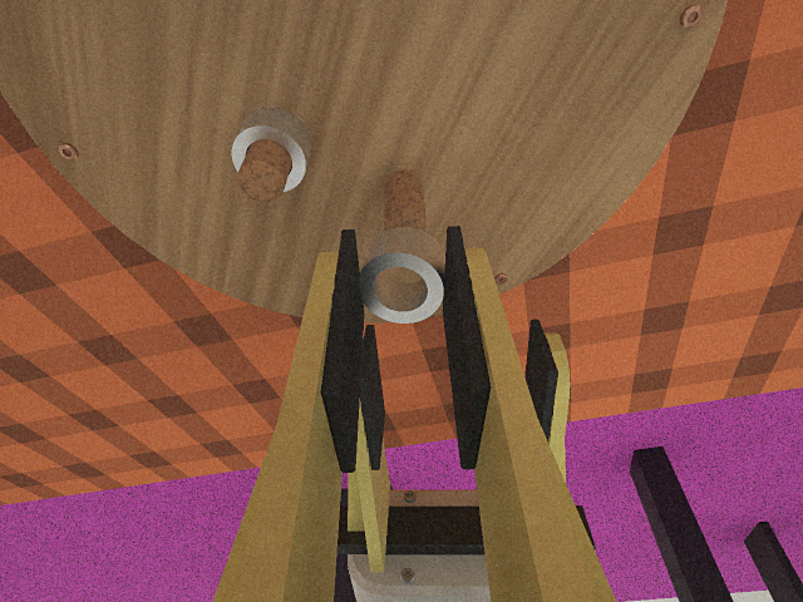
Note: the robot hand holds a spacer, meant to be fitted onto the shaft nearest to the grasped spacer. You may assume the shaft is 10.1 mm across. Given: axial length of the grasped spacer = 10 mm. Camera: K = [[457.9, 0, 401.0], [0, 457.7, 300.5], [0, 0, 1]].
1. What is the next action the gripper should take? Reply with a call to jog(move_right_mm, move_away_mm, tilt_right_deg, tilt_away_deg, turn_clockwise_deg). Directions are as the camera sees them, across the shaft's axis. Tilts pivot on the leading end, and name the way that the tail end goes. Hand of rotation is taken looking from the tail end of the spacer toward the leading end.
jog(0.1, 1.9, 8, 8, 0)
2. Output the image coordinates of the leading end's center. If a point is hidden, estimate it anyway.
[406, 261]
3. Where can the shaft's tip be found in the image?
[405, 231]
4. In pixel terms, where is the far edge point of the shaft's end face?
[406, 242]
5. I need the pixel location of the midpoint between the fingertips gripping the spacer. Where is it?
[402, 272]
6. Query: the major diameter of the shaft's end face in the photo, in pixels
28 px
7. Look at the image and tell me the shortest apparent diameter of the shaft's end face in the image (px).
23 px
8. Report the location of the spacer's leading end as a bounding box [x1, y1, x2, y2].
[367, 226, 446, 293]
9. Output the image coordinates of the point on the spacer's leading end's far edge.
[407, 294]
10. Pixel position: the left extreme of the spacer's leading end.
[367, 260]
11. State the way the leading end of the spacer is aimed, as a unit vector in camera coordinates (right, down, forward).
[0.13, -0.60, 0.79]
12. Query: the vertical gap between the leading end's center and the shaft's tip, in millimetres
13.4 mm
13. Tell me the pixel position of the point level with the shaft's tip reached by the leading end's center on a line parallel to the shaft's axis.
[405, 224]
